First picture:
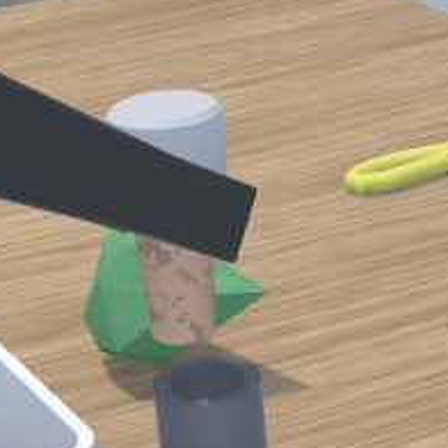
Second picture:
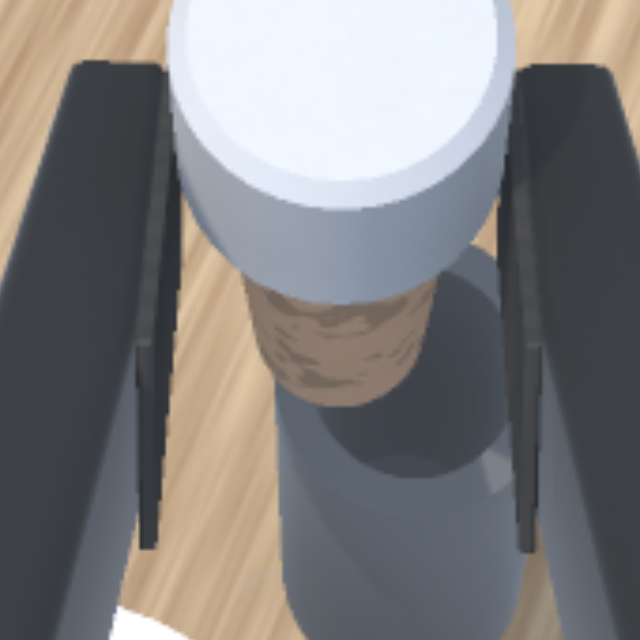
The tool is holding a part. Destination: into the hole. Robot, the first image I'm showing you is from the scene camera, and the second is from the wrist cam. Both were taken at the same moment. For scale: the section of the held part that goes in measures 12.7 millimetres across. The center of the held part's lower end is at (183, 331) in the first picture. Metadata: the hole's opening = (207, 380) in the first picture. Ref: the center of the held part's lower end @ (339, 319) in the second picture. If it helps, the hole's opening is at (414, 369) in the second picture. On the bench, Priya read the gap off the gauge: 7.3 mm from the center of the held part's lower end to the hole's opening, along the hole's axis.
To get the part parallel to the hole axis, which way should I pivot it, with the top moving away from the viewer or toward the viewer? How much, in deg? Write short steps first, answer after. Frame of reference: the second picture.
Bottom at (339, 319)
30 mm back along its center line: (341, 98)
If it were straight, that would be at (341, 110)
The difference has a component of 11.8 px away from the viewer
At about 18.32 px/mm, that's 11.8 / 18.32 = 0.6 mm
Its top leans asin(0.6 / 30) = 1° that way, so its bottom points toward the viewer
So: Toward, 1°
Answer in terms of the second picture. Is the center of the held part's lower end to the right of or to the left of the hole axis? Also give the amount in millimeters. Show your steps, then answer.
Bottom at (339, 319), hole at (414, 369)
Gap along the axis ≈ 7.3 mm
Pushed straight in, it lands at (339, 362)
Its miss has a component of 75.6 px to the left
Scale that way ≈ 16.1 px/mm
Offset = 75.6 / 16.1 = 4.7 mm
So: Left, 4.7 mm
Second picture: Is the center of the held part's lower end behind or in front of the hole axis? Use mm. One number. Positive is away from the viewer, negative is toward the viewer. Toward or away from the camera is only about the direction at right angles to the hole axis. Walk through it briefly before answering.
The second picture: bottom at (339, 319), hole at (414, 369)
The first picture: bottom at (183, 331), hole at (207, 380)
Let g be the gap along the axis, d the offset away from the second picture's camera, and s the offset to the right in the second picture
s ≈ -4.7 mm
In the second picture it looks 2.4 mm out along the axis: 0.33 g + 0.94 d + 0.04 s = 2.4
In the first picture it looks 8.2 mm out along the axis: 0.89 g + 0.3 d - 0.33 s = 8.2
Solving: g = 7.4 mm, d = 0.1 mm
So: 0.1
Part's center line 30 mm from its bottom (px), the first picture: (168, 153)
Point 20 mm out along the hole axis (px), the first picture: (195, 265)
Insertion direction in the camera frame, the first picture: [0.10, 0.91, 0.41]
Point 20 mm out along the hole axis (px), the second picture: (422, 245)
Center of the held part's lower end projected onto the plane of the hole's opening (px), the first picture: (187, 372)
